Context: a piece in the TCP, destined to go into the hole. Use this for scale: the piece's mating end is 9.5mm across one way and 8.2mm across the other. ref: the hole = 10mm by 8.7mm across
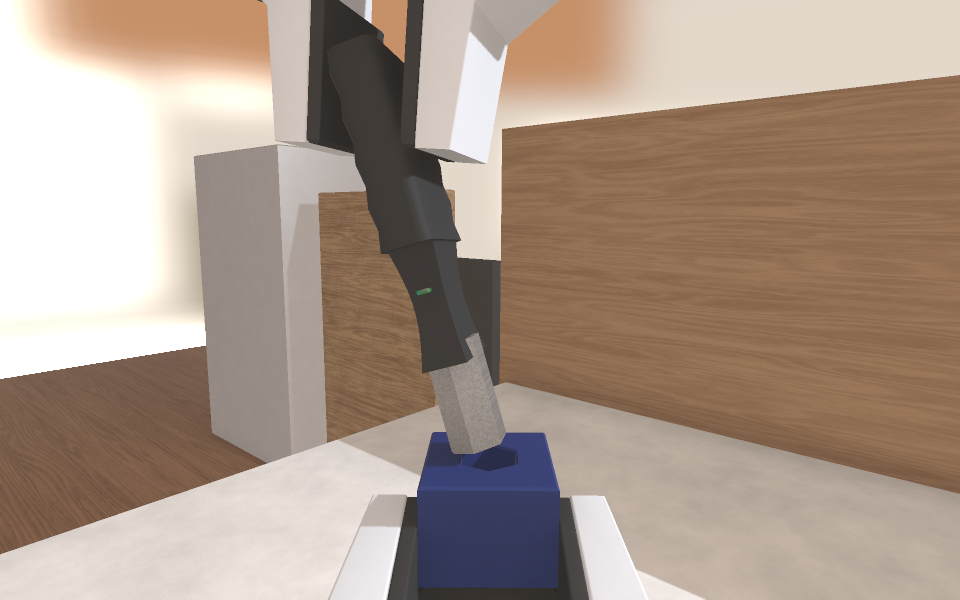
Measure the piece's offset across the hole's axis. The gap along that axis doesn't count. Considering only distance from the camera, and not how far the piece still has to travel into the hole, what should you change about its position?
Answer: Move it closer to the camera

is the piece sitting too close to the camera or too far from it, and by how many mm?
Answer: too far from the camera, 1.1 mm

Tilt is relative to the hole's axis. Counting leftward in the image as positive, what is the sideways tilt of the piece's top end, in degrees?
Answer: 16°

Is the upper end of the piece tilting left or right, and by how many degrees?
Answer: Left, 16 degrees

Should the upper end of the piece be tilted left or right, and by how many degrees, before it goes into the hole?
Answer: Right, 16 degrees

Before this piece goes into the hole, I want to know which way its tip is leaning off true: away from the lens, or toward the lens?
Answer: Toward the lens

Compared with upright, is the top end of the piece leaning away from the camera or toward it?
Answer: away

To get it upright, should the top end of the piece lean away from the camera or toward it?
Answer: toward

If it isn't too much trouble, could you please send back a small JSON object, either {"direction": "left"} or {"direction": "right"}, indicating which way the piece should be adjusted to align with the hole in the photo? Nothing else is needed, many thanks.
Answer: {"direction": "right"}
